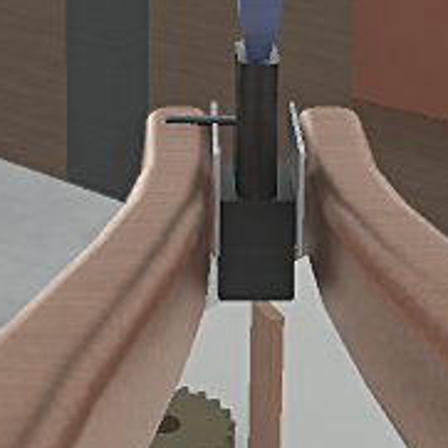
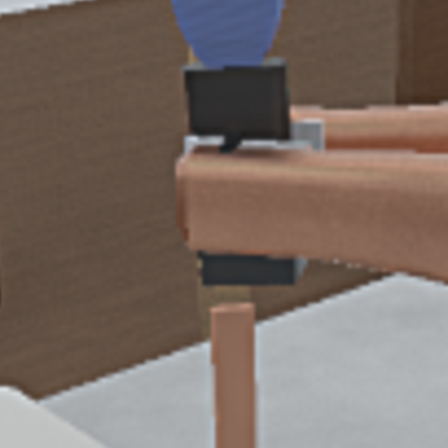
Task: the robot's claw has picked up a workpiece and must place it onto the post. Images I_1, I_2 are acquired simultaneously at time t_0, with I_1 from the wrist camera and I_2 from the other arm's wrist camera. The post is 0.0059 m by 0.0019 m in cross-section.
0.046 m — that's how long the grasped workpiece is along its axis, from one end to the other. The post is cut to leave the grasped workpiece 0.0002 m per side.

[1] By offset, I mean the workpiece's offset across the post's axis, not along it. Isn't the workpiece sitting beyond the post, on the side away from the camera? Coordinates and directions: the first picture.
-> No
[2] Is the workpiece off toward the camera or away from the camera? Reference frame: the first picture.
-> toward the camera
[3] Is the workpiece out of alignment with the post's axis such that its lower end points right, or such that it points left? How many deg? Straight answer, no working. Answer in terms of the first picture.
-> 0°
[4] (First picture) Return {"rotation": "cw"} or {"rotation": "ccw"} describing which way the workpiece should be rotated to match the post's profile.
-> {"rotation": "ccw"}
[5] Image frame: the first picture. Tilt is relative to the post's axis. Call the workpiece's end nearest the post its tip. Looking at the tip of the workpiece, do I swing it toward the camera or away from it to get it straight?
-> Away
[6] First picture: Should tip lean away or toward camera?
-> away
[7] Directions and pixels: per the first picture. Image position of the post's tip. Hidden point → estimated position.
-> [267, 308]
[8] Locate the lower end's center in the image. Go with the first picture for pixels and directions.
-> [253, 279]
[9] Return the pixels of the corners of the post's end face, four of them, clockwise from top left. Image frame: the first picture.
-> [250, 298], [263, 296], [285, 318], [271, 320]
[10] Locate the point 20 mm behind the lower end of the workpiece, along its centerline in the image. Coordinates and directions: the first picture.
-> [255, 117]
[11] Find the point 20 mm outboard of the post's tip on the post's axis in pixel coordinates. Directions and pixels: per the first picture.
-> [271, 155]
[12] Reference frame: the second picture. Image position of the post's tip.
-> [231, 307]
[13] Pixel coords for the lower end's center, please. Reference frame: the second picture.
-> [254, 274]
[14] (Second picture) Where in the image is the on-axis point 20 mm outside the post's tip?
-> [226, 164]
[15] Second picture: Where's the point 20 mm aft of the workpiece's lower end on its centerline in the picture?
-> [240, 126]
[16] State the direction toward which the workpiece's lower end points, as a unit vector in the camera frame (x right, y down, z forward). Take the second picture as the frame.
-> [0.08, 0.88, 0.47]
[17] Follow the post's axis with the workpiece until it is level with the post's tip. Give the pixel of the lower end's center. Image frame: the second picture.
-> [255, 314]
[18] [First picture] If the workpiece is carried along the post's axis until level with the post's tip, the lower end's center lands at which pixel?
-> [252, 323]
